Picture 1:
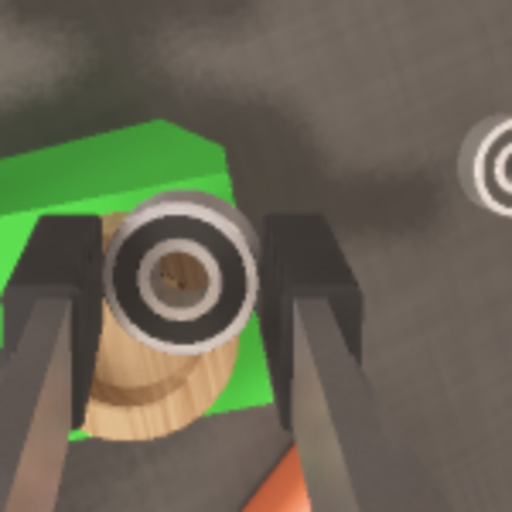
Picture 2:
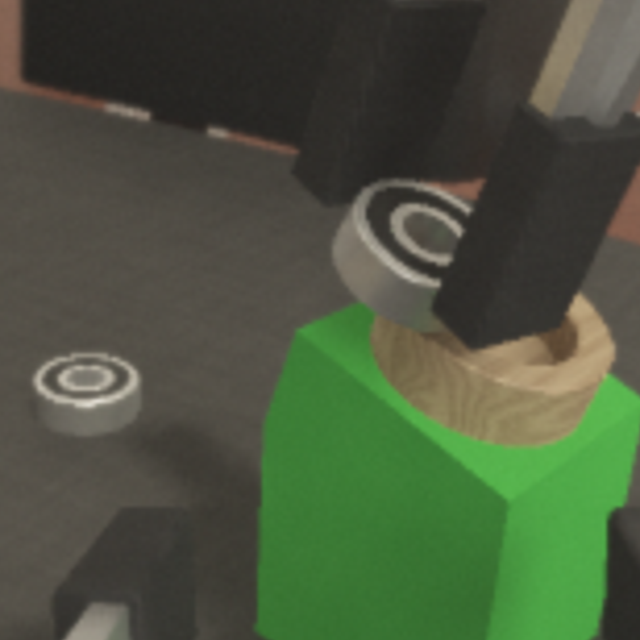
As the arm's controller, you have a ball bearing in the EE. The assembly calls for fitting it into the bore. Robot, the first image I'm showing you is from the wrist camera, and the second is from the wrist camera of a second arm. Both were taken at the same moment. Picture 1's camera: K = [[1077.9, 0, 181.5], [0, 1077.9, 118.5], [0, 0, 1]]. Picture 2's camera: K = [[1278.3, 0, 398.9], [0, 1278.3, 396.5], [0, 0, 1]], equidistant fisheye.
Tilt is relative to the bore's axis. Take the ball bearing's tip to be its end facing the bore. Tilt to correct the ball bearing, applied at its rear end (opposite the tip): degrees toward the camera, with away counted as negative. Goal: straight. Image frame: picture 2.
-5°
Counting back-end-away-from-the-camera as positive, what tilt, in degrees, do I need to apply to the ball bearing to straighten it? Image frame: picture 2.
5 degrees
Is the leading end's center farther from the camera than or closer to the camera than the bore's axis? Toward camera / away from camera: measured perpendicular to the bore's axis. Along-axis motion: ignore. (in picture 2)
Closer
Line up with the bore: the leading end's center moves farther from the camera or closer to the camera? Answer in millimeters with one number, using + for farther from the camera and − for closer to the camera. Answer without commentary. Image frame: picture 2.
4.9
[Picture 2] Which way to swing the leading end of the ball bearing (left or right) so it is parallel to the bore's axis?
Right
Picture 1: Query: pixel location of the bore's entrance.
[127, 338]
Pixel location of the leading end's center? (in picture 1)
[186, 263]
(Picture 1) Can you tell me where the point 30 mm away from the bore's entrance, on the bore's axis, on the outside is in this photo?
[114, 433]
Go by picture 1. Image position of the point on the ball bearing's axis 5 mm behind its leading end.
[181, 274]
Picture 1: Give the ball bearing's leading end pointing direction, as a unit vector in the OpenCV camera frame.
[0.14, -0.19, 0.97]
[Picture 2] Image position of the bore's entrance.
[506, 310]
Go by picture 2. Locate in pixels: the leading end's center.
[408, 273]
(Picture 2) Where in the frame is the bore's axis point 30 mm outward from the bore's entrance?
[589, 131]
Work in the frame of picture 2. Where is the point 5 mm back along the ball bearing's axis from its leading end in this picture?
[423, 247]
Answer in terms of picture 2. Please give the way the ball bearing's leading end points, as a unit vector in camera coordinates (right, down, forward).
[-0.40, 0.64, 0.65]
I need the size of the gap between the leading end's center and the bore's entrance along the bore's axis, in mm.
2.1
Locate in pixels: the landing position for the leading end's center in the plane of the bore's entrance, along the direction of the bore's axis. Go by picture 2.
[403, 285]
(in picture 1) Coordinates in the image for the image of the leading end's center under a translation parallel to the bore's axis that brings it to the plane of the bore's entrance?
[186, 258]
